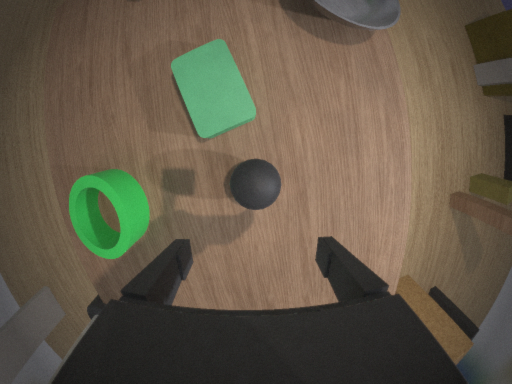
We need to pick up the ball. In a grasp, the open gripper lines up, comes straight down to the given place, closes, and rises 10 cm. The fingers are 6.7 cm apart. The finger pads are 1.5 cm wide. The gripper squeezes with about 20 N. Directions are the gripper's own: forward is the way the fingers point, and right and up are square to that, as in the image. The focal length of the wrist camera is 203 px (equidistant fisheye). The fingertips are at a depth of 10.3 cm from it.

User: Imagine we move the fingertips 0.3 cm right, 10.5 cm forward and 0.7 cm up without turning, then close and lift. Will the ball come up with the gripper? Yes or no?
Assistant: Yes
